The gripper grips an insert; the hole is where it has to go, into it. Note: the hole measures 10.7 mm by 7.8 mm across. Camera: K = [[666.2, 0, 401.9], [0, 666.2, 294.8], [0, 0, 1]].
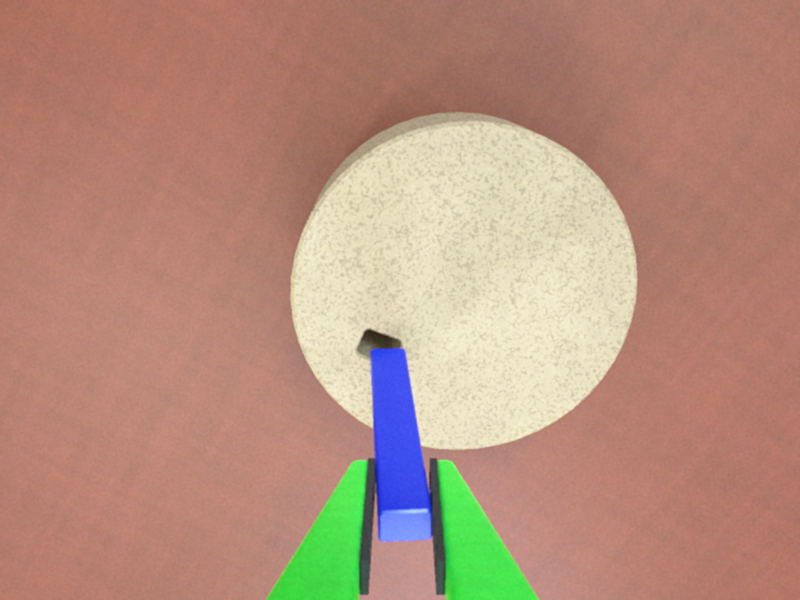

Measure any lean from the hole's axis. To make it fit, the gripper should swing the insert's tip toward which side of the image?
Right

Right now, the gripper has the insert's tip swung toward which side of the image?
Left

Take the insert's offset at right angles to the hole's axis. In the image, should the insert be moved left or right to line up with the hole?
Left

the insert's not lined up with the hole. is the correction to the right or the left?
to the left

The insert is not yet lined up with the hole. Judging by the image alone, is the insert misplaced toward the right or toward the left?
Toward the right

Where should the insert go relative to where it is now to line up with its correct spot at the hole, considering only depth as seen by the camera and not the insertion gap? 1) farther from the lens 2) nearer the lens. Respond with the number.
2

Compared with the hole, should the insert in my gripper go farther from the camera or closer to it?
It should go closer to the camera.

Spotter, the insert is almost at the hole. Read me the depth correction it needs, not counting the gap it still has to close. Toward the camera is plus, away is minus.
+2.3 mm

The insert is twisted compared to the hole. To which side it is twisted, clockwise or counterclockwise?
Counterclockwise
